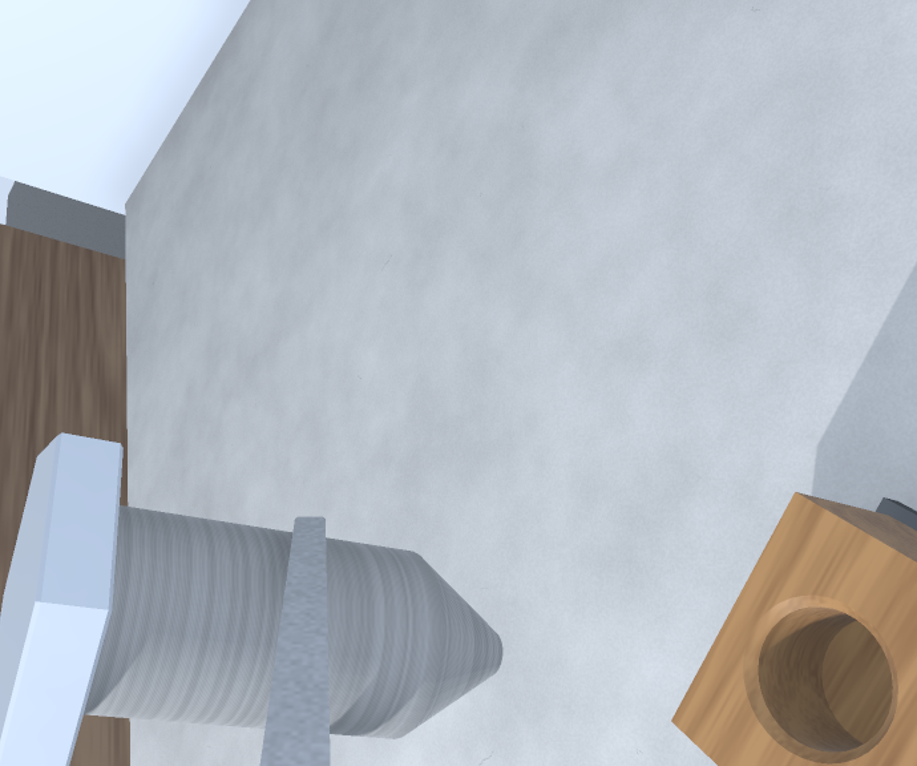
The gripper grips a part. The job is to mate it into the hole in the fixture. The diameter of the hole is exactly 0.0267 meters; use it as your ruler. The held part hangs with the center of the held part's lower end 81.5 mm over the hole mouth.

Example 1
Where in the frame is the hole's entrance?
(815,677)
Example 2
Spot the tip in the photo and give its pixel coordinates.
(490,653)
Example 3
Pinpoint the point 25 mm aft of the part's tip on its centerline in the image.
(336,634)
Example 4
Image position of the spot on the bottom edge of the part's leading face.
(489,675)
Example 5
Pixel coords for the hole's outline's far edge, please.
(752,672)
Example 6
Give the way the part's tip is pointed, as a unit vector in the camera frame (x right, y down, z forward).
[0.92, 0.20, 0.35]
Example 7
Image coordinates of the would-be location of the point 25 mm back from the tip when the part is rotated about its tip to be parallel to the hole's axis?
(351,641)
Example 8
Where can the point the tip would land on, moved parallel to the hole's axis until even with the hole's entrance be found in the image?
(810,679)
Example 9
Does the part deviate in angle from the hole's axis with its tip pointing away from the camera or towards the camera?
Towards
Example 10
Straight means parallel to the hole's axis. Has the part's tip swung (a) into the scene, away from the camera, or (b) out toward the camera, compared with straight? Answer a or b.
b
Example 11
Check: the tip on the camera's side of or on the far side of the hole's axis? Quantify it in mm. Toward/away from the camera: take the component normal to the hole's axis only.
0.9 mm to the far side
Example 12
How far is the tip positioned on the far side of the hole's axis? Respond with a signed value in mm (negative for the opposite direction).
0.9
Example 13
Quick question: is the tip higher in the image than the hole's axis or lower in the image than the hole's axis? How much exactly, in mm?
0.5 mm lower
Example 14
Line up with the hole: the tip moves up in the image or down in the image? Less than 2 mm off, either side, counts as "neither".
neither
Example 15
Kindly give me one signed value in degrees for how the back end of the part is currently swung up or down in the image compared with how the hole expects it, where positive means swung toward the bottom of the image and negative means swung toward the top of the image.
-2°
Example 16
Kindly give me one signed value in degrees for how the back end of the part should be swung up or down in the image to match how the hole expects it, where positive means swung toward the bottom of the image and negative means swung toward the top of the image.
+2°
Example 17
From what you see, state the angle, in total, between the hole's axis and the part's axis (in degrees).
10
